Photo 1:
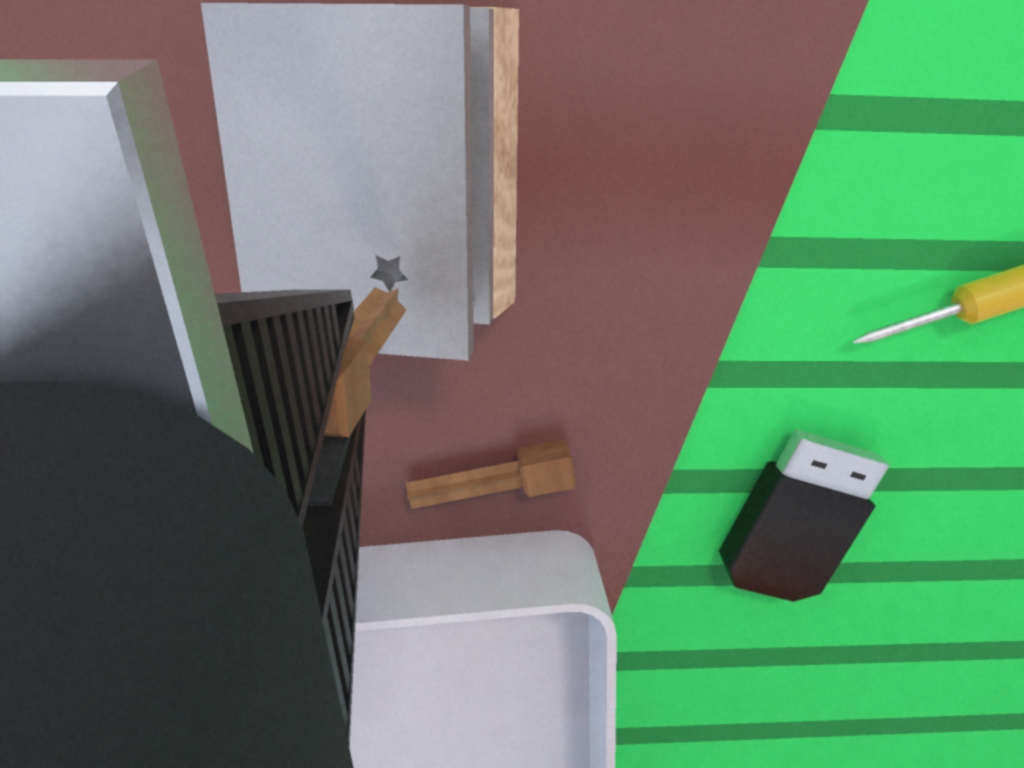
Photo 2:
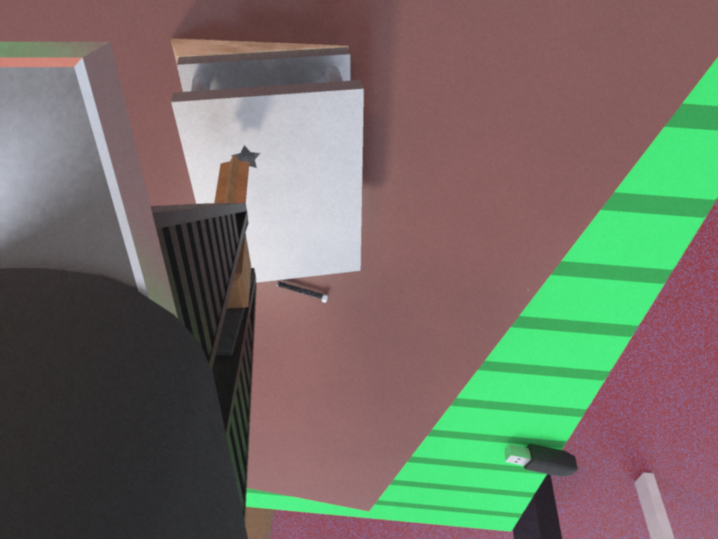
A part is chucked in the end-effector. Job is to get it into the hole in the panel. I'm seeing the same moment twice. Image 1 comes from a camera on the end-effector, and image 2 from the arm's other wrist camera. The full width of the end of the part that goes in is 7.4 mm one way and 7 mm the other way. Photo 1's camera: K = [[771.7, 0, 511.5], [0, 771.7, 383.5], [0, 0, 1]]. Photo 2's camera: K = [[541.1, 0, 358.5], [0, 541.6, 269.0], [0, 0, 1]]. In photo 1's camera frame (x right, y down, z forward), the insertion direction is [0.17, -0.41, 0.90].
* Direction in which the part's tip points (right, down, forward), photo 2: [-0.09, -0.70, 0.71]
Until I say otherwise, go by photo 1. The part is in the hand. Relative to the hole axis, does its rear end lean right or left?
Right
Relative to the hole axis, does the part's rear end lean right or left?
Right
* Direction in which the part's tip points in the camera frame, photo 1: [0.09, -0.41, 0.91]
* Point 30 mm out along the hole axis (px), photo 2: (249, 227)
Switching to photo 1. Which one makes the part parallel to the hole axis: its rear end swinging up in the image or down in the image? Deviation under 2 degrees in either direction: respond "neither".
neither
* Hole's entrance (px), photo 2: (246, 158)
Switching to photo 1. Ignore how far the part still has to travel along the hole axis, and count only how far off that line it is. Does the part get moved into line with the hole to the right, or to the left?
left
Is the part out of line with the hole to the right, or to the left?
right
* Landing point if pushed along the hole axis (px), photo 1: (401, 289)
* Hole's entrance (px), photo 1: (388, 272)
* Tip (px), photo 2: (235, 166)
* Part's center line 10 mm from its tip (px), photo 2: (232, 189)
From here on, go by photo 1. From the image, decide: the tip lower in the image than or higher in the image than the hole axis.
Lower
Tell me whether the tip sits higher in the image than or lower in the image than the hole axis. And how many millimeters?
3.4 mm lower
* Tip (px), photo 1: (387, 303)
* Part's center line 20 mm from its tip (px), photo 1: (359, 340)
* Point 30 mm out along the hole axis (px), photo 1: (331, 323)
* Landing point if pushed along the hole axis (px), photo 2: (235, 148)
